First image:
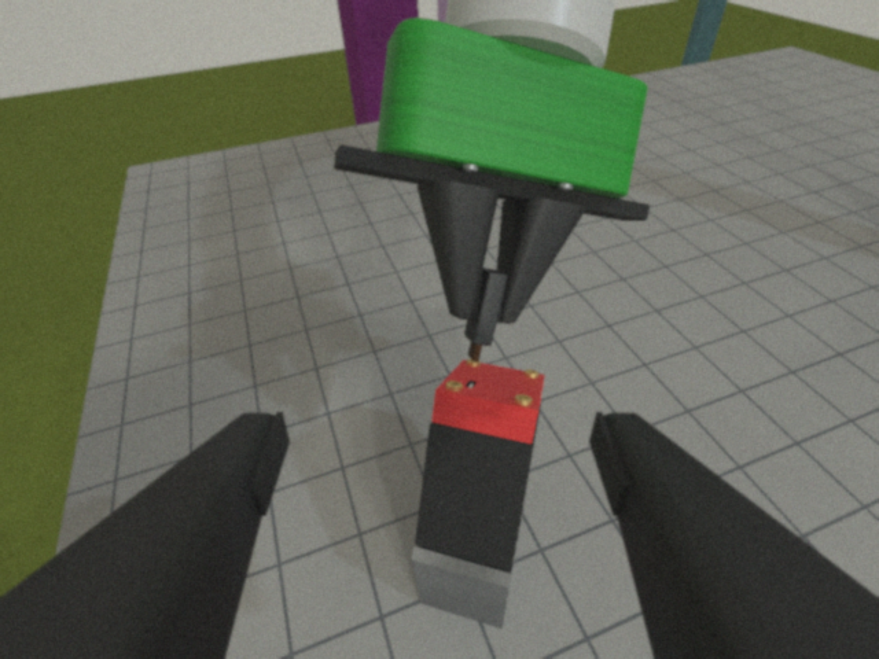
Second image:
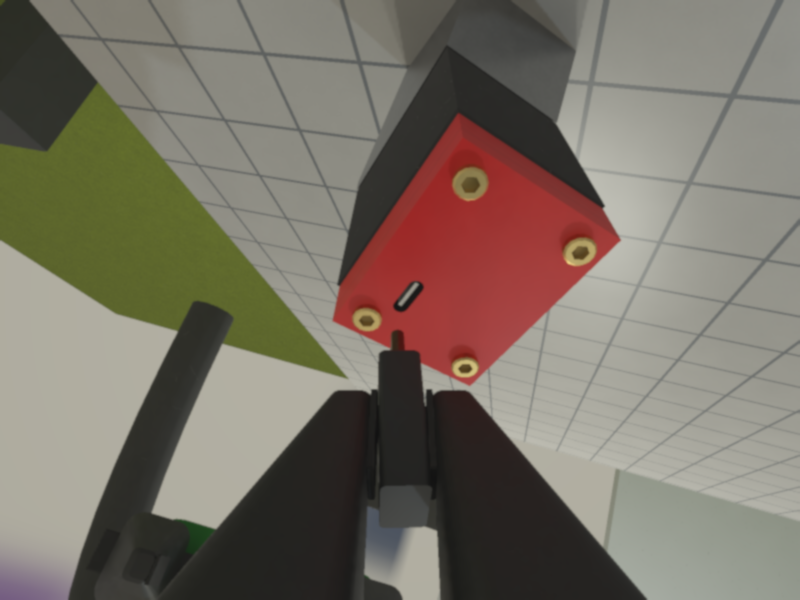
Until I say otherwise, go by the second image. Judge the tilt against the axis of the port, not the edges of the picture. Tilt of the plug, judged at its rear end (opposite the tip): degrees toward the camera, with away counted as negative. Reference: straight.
-3°

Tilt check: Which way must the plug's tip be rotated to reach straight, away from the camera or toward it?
The tip must be rotated 3° away from the camera.

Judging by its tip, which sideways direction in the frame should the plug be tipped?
Right

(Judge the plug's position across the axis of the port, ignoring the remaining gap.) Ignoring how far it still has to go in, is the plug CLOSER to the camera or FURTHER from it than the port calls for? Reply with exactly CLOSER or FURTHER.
FURTHER

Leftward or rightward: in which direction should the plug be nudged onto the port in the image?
Rightward

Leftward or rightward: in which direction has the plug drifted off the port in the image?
Leftward

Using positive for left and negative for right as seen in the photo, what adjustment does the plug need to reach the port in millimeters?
-2 mm

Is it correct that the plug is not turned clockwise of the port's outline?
Yes

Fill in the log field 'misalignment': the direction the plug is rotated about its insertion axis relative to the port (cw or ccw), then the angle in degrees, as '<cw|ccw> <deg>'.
ccw 29
